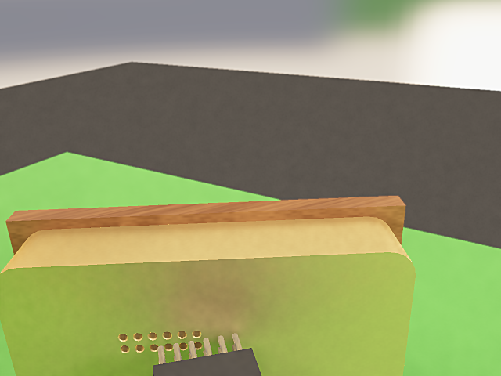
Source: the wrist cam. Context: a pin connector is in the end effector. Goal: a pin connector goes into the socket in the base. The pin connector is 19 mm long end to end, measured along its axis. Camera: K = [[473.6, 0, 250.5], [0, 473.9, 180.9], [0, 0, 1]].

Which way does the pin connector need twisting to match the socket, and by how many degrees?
Counterclockwise, 2.9°
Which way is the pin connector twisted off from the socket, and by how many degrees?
Clockwise, 2.9°
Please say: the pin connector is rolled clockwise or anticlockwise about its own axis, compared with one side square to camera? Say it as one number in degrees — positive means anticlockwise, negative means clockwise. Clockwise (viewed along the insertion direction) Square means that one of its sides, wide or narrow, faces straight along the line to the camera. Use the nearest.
-8.6
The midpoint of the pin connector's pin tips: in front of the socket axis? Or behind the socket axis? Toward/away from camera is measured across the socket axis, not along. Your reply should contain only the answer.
in front
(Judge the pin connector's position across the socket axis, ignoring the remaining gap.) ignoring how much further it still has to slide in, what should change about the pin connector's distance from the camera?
make it farther
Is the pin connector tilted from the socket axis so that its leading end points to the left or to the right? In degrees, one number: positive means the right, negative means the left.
-13.4
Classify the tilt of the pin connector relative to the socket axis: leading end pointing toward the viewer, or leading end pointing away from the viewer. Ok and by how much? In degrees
1.6° toward
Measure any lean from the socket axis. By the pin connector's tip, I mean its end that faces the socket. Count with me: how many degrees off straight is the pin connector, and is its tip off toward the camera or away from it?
1.6 degrees, toward the camera.
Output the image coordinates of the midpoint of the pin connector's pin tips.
(198, 347)
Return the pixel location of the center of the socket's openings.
(160, 341)
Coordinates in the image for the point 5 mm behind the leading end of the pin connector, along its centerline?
(202, 363)
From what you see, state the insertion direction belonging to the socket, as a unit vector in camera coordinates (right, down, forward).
[-0.04, -0.39, 0.92]
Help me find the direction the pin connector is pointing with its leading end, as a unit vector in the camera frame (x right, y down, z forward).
[-0.26, -0.43, 0.86]
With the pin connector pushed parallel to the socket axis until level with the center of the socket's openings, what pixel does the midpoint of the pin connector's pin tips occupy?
(199, 340)
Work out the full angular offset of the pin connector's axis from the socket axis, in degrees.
13.5
